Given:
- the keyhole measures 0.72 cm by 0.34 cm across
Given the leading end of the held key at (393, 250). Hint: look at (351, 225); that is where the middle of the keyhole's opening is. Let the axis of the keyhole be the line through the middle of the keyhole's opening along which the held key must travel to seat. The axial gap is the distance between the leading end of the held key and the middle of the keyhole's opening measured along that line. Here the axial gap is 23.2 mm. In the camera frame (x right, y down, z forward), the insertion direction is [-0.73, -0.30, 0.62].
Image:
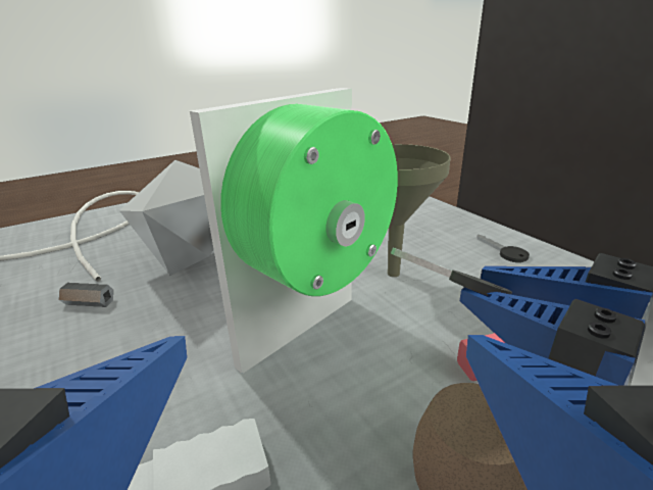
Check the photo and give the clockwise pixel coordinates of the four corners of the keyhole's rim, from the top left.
(345, 224), (356, 219), (356, 225), (345, 231)
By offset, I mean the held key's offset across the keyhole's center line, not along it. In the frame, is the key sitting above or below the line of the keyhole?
Below
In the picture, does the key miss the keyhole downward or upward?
It misses downward in the picture.
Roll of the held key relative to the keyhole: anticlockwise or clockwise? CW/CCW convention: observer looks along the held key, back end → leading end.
Clockwise
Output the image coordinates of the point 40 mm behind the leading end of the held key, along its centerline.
(481, 285)
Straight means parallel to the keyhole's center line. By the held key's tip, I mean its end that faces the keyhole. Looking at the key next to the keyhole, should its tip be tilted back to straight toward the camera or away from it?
Its tip should be tilted back toward the camera.
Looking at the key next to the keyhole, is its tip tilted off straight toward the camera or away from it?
Its tip is tilted off away from the camera.
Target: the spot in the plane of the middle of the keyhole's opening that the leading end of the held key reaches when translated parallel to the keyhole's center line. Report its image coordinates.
(351, 235)
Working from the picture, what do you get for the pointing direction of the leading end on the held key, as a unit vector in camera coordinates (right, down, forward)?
[-0.69, -0.31, 0.66]
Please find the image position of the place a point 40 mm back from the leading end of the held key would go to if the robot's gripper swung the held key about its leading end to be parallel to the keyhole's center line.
(483, 284)
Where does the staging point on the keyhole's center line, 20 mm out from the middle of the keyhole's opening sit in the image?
(386, 237)
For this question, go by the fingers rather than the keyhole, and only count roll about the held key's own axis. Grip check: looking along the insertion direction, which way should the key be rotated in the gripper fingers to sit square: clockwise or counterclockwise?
Counterclockwise
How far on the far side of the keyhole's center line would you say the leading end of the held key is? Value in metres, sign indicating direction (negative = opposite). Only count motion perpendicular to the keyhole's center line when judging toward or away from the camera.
+0.003
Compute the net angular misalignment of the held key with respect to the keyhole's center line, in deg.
3°
